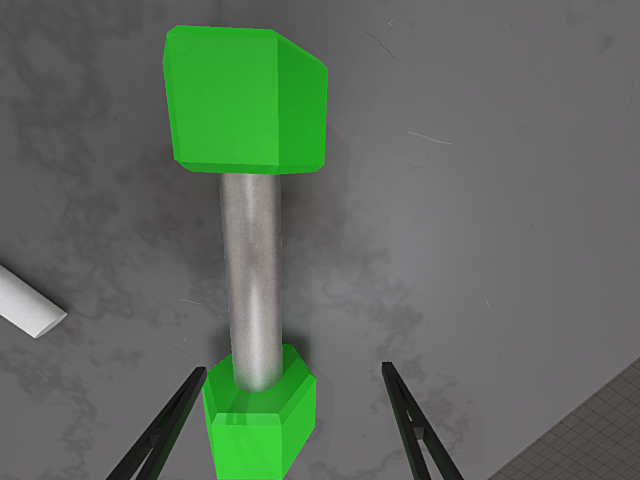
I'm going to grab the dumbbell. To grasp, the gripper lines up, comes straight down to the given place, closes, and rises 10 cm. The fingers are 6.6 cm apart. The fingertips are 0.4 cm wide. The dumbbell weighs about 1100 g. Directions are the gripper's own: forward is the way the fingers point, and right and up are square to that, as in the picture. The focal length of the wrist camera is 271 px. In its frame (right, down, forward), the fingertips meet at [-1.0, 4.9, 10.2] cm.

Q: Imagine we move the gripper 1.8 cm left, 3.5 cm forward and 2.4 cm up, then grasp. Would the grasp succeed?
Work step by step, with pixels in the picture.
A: Open fingertips: [189, 275] and [328, 272]
Their height above the table: 1.9 cm
Way in: clear.
The fingers overlap it by 1.9 cm from their tips.
Width at the pads: 2.3 cm
Once gripped, the pads press on it head-on.
Weight: about 1100 g
Center of mass: [254, 283], 0.2 cm horizontally from the middle of where it's gripped
The pads can hold that.
Answer: Yes

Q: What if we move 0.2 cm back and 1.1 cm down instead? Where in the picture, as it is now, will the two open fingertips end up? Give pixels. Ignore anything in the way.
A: [209, 398] and [381, 393]
